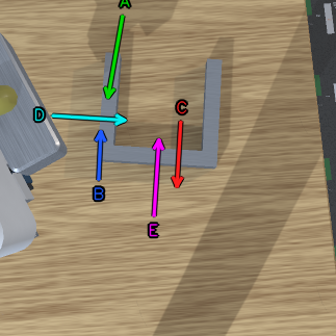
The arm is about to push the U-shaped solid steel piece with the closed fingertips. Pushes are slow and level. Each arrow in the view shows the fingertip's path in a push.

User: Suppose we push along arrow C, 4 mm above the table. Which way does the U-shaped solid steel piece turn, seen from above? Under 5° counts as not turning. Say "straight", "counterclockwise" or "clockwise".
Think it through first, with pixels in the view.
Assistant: The push goes from [180, 121] to [177, 186].
In the view, it goes mostly down.
The center of mass is at [159, 123].
The push's line passes right of the center of mass.
Pushing down, right of the center of mass, turns it clockwise.
Answer: clockwise
